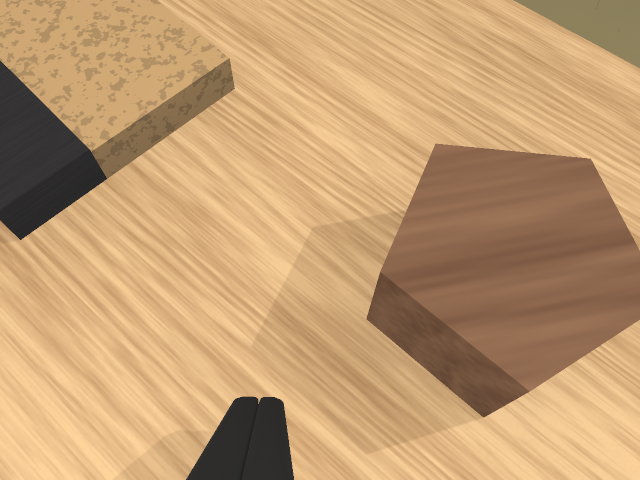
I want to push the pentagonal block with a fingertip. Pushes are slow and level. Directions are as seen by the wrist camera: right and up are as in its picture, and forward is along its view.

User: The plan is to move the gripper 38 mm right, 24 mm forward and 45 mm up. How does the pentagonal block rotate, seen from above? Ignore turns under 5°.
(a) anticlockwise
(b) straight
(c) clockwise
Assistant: c
